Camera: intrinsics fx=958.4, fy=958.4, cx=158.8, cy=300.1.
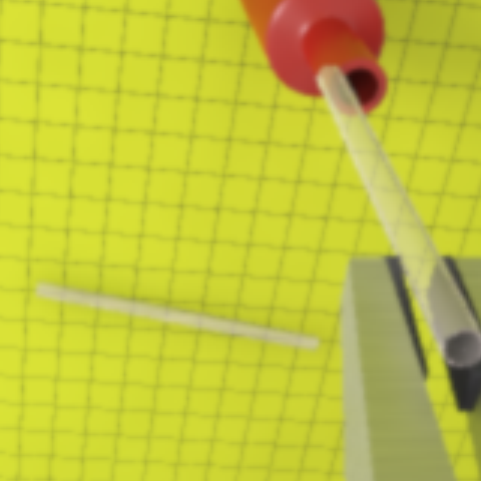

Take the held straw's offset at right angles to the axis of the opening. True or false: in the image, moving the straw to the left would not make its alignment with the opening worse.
False
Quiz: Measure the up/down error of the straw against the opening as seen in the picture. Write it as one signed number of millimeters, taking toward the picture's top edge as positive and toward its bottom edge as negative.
+2.3 mm
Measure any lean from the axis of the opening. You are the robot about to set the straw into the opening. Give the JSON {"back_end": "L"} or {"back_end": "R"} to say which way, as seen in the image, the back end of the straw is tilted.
{"back_end": "L"}
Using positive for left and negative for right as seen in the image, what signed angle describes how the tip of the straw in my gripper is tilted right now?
-3°
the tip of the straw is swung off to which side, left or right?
right
